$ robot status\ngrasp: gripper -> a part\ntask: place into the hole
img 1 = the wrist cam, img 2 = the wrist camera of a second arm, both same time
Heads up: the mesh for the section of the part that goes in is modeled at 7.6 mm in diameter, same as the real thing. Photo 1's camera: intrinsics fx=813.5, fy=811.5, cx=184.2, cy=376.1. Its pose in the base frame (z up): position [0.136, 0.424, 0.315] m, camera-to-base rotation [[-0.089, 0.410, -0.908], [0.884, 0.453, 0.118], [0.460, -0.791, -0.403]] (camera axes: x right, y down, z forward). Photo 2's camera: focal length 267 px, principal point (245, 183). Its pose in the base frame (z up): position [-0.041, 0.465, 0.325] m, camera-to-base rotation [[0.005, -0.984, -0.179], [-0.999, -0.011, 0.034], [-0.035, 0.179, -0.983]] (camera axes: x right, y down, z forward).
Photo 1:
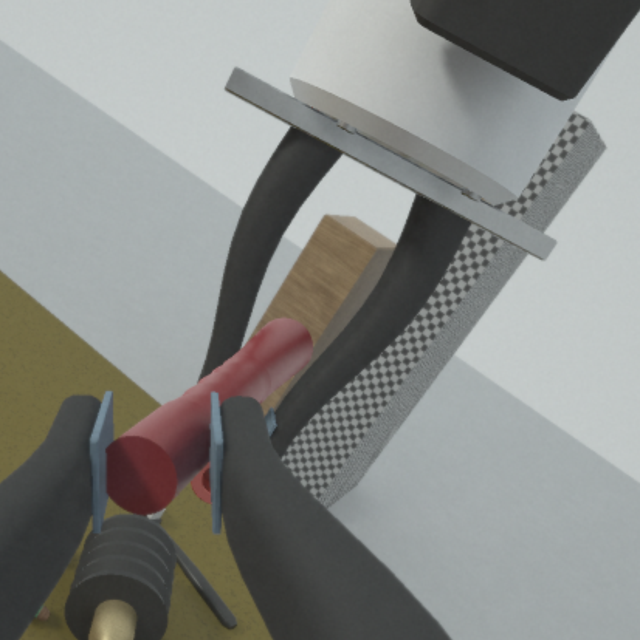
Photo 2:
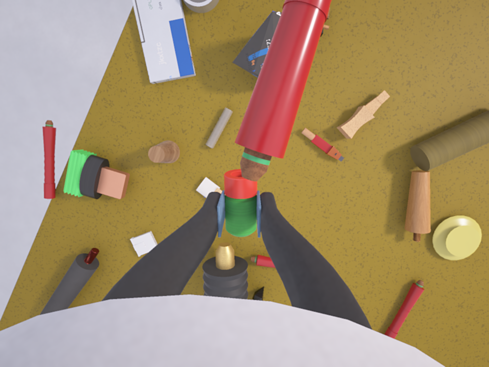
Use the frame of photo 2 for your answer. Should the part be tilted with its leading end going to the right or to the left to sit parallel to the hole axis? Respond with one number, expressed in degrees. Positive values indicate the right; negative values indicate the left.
+18
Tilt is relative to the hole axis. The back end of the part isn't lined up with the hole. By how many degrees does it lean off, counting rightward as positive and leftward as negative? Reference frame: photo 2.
+18°
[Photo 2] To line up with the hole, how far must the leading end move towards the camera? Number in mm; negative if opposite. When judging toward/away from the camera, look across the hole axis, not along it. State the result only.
-47
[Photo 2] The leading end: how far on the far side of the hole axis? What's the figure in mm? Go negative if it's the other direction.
-47
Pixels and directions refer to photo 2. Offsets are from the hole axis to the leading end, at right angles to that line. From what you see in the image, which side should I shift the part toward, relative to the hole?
The left
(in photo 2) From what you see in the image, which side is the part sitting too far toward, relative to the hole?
The right
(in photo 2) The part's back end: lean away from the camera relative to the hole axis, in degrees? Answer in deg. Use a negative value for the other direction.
+9
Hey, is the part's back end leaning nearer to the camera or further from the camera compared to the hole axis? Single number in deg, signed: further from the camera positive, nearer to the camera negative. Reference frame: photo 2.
+9
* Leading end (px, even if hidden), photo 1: (292, 339)
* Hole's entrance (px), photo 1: (217, 480)
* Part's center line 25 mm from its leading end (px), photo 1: (266, 362)
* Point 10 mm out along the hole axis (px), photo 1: (219, 495)
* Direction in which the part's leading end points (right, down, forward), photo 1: [0.35, -0.24, 0.91]
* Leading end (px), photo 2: (249, 178)
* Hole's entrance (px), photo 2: (240, 173)
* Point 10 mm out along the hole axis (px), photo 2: (240, 152)
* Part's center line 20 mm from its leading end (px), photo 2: (273, 106)
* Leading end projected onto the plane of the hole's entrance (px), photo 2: (249, 224)
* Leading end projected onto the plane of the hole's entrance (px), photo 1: (286, 327)
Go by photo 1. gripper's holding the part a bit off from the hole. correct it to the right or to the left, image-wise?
to the left
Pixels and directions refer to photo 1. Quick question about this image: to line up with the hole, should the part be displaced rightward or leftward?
It should be displaced leftward.
